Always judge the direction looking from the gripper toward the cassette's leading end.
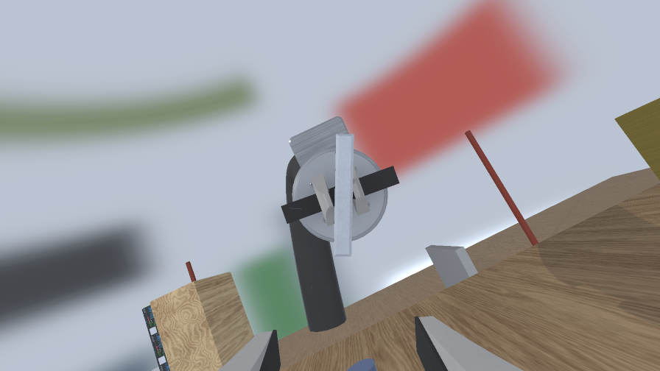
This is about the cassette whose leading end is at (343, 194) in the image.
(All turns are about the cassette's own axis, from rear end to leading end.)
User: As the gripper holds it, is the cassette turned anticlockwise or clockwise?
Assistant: Anticlockwise

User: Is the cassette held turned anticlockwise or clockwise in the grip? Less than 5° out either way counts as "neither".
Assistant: Anticlockwise
